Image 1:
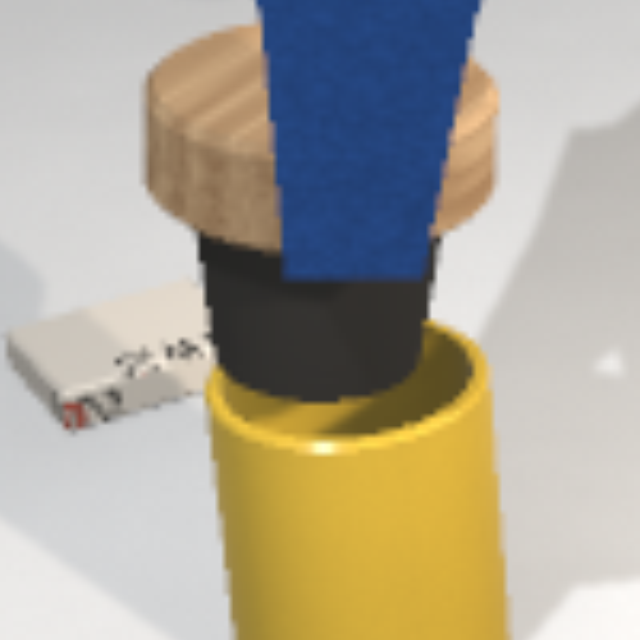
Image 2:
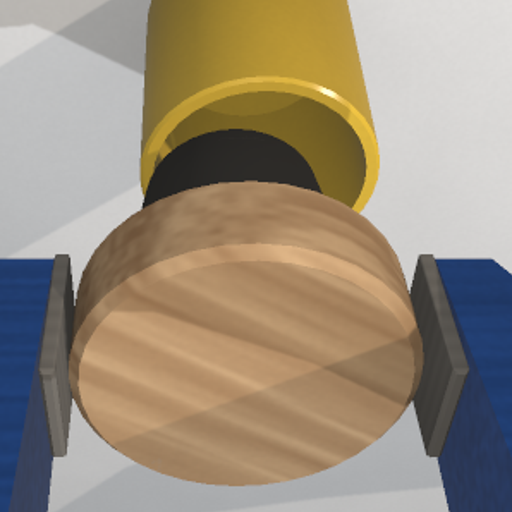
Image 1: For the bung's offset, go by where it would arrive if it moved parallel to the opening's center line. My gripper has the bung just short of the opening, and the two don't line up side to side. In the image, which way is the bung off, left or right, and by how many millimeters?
Left, 3 mm
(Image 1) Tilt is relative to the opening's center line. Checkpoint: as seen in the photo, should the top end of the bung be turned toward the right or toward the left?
left
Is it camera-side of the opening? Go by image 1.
No.
